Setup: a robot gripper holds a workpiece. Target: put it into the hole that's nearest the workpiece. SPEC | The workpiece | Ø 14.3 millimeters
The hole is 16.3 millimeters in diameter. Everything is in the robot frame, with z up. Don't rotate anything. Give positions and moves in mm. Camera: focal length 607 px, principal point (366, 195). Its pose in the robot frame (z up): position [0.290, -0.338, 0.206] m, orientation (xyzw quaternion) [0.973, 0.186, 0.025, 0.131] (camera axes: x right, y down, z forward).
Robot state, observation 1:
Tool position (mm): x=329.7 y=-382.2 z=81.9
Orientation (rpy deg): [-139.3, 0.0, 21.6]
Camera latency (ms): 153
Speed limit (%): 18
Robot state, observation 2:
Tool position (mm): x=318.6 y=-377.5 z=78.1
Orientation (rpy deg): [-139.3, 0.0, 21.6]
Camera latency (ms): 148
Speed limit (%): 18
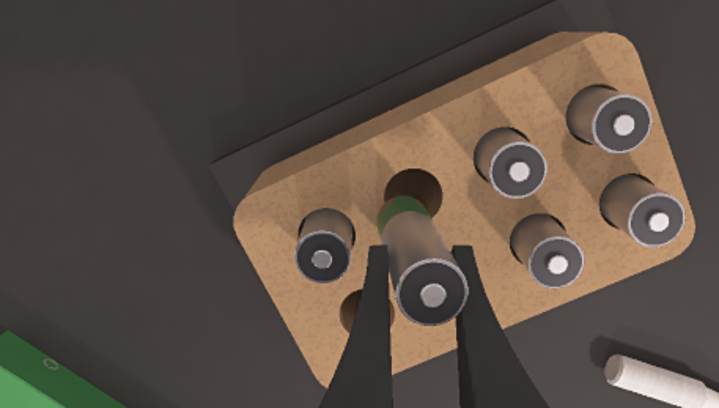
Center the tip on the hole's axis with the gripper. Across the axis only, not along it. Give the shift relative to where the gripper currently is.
x=0.6 y=6.8 z=0.0
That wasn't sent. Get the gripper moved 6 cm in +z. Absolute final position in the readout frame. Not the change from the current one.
x=318.6 y=-377.5 z=138.1
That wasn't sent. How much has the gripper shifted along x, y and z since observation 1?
x=-11.1 y=4.7 z=-3.8
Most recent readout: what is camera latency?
148 ms
